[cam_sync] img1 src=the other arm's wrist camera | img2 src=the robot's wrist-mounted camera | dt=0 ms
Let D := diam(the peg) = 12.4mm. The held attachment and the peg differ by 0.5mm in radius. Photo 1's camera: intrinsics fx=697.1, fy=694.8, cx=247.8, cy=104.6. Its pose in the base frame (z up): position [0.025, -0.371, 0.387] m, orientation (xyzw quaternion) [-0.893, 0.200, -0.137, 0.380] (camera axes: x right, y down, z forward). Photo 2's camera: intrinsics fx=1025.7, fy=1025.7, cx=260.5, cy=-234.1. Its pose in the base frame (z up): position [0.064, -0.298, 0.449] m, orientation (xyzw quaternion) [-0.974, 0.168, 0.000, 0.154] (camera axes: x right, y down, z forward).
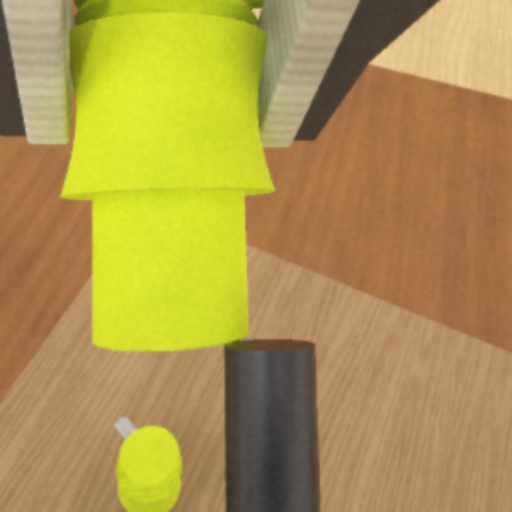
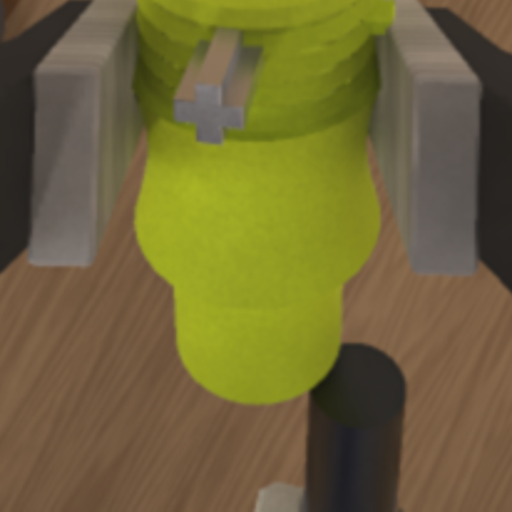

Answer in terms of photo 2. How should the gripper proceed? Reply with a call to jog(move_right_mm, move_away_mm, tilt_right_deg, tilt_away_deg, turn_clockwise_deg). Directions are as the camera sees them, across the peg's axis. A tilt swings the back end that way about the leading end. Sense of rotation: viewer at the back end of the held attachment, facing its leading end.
jog(13.2, -6.4, 1, 1, 0)

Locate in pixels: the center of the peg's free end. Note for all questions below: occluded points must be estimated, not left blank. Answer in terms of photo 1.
(269, 344)

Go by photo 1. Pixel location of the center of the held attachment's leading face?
(171, 338)

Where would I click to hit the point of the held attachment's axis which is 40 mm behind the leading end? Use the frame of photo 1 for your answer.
(167, 66)

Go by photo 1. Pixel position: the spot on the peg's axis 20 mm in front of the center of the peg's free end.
(266, 197)

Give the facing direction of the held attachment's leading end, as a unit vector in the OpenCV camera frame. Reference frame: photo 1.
[0.04, 0.98, -0.18]

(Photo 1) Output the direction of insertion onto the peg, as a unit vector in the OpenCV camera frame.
[0.01, 0.98, -0.20]

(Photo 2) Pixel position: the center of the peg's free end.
(357, 383)

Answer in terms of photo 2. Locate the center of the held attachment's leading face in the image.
(258, 330)

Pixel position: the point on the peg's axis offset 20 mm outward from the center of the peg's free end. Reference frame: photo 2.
(365, 257)

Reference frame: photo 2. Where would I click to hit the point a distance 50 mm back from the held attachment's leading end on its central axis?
(256, 7)

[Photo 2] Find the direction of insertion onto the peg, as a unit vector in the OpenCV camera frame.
[-0.02, 0.95, 0.31]

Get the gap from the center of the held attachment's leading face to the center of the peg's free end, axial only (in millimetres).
0.5 mm

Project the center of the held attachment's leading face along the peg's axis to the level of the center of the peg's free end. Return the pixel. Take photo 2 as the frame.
(258, 333)

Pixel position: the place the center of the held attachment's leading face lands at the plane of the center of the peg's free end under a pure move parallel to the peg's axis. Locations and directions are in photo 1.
(171, 341)

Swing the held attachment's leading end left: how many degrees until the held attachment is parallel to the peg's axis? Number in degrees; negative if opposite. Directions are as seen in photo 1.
1

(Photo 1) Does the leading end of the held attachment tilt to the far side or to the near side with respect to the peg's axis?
Far side

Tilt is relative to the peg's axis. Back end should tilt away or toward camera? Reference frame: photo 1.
away
